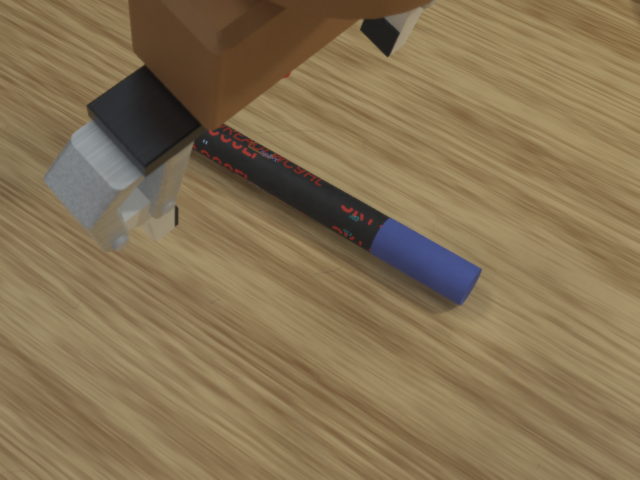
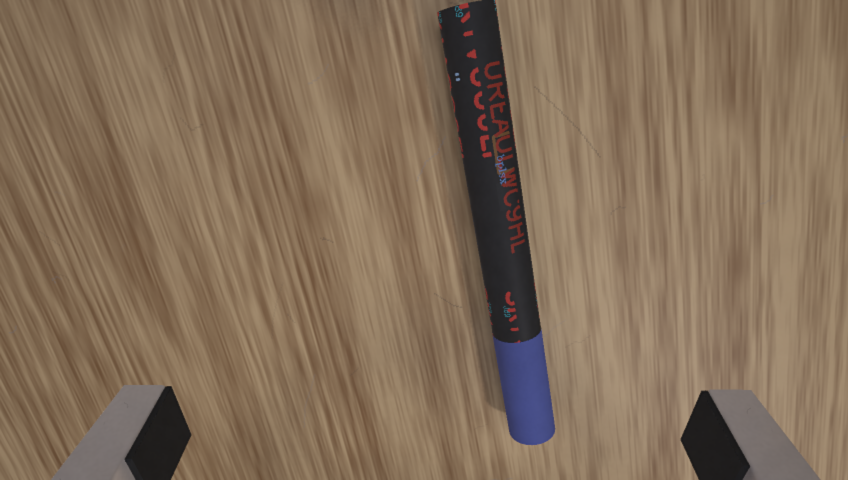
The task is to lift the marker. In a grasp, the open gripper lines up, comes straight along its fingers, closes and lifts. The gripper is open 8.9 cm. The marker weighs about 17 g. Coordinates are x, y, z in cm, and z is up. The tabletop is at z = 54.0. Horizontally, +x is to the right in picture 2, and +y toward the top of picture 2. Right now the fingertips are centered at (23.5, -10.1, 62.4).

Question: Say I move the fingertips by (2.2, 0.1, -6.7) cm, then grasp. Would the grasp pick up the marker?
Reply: No
